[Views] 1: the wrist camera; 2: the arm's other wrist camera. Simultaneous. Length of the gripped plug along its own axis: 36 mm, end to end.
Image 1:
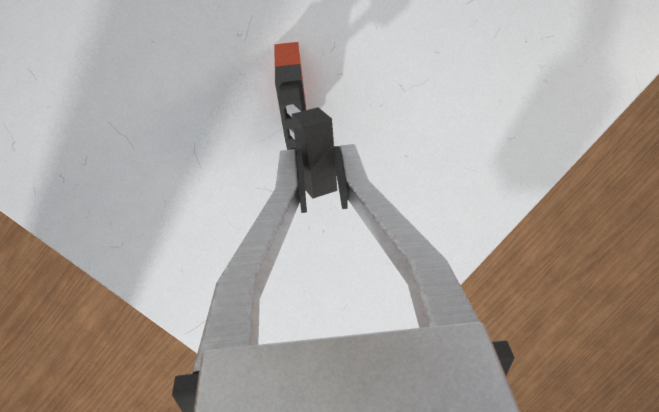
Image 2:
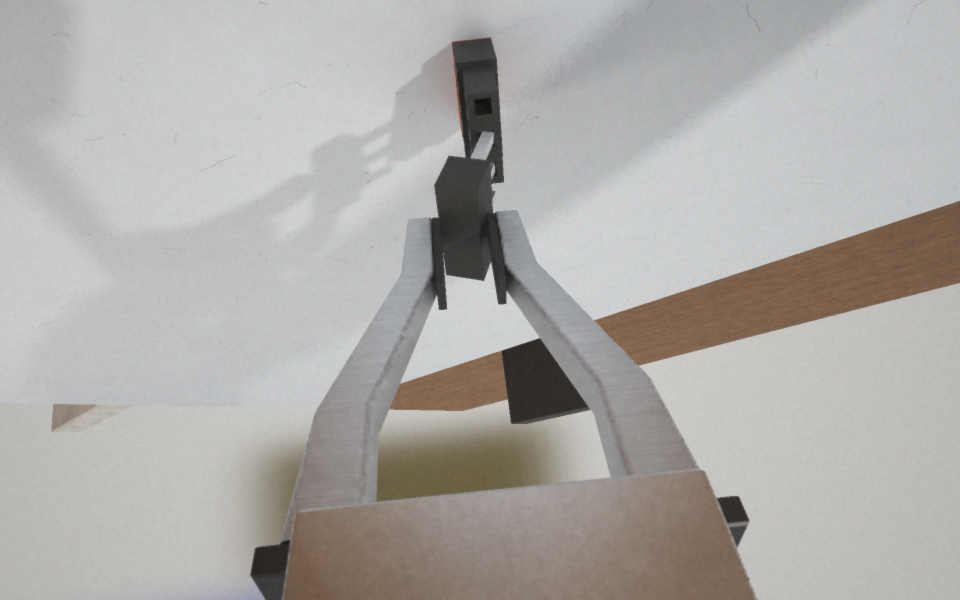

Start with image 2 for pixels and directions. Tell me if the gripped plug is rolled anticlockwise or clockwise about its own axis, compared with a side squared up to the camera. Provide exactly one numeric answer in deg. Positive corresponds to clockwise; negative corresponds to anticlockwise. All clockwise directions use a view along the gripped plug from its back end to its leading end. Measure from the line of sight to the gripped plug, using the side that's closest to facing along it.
-21

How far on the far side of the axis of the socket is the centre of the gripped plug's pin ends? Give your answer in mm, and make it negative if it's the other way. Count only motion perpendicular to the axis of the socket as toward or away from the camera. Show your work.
Image 2: leading end at (489, 166), socket at (486, 140)
Image 1: leading end at (292, 130), socket at (294, 134)
Let g be the gap along the axis, d the offset away from image 2's camera, and s the offset to the right in image 2
s ≈ -0.6 mm
In image 2 it looks 8.6 mm out along the axis: 0.47 g + 0.88 d = 8.6
In image 1 it looks -1.7 mm out along the axis: 0.53 g - 0.83 d + 0.16 s = -1.7
Solving: g = 6.7 mm, d = 6.2 mm
So: 6.2

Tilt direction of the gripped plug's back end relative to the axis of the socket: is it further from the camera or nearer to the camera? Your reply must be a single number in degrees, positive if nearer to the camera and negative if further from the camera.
-4

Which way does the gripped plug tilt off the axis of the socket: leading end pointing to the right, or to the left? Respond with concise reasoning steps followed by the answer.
Leading end at (489, 166)
30 mm back along its center line: (465, 223)
If it were straight, that would be at (499, 215)
The difference has a component of 34.7 px to the left
At about 3.22 px/mm, that's 34.7 / 3.22 = 10.8 mm
Its back end leans asin(10.8 / 30) = 21° that way, so its leading end points to the right
So: Right
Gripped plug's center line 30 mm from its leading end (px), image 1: (316, 155)
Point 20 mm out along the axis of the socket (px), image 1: (295, 155)
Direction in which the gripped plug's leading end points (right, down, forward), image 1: [-0.43, -0.50, 0.75]
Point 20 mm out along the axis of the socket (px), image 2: (492, 170)
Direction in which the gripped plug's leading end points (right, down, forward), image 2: [0.25, -0.73, 0.63]
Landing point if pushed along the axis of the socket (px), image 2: (487, 156)
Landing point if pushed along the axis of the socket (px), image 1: (292, 123)

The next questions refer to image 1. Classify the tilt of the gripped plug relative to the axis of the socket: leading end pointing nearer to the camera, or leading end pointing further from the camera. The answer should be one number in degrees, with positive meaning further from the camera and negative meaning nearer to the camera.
8

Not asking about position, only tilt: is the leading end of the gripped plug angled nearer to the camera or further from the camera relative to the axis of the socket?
Further
